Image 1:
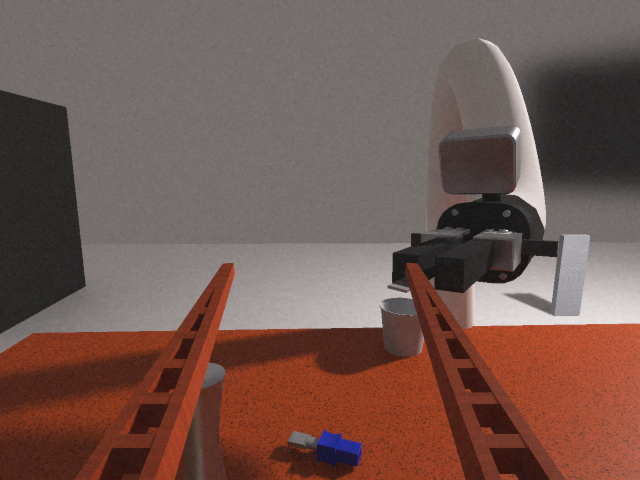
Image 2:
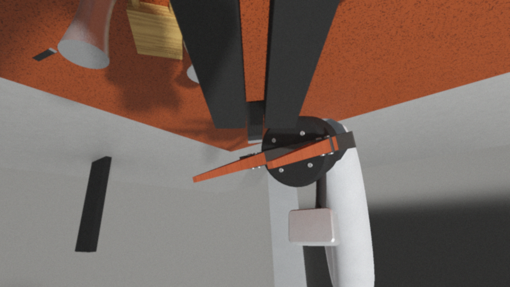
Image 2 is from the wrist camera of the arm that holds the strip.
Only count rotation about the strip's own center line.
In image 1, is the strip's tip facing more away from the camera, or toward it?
Toward
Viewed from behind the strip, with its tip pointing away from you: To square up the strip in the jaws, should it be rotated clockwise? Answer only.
Yes
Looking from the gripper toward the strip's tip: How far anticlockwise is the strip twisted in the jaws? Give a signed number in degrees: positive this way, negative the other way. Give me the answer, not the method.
6
